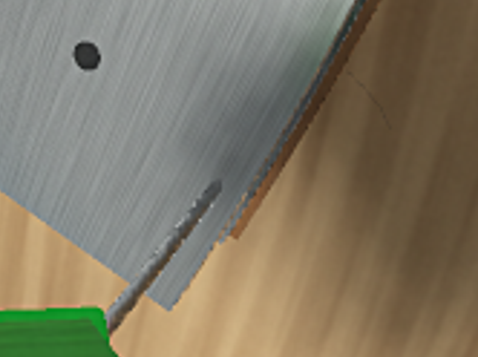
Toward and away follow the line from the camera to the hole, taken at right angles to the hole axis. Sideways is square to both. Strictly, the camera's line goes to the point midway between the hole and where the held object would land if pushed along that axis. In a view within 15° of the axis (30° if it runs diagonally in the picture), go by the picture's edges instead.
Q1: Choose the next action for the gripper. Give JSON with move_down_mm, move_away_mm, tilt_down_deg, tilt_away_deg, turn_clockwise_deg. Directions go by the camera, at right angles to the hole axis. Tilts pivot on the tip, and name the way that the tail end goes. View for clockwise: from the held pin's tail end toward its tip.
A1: {"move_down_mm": -26.7, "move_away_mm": 6.7, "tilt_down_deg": 0, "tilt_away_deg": 6, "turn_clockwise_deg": 0}
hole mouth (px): x=86, y=56
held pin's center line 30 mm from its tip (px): x=148, y=273
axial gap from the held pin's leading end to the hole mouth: 0.2 mm
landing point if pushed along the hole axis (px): x=221, y=179
